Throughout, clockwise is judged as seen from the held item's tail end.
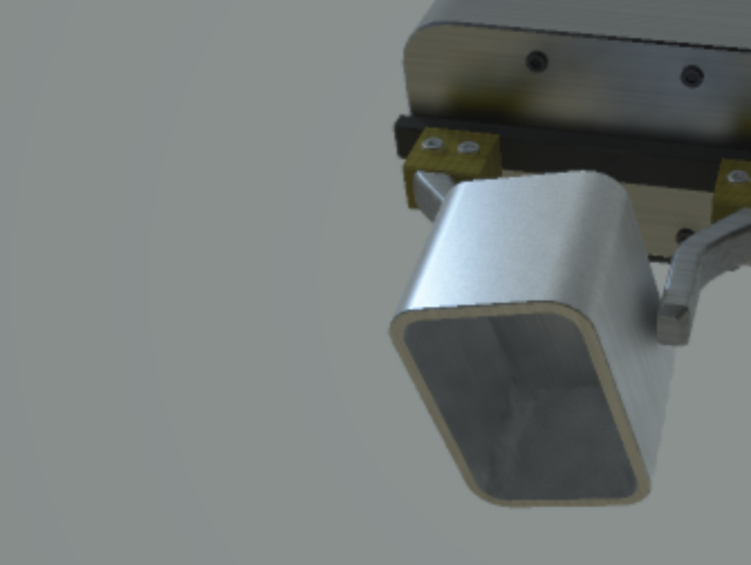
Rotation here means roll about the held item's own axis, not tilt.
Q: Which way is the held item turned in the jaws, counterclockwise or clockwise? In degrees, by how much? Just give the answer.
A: 13° clockwise

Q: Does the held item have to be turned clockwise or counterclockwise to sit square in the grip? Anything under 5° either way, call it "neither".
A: Counterclockwise
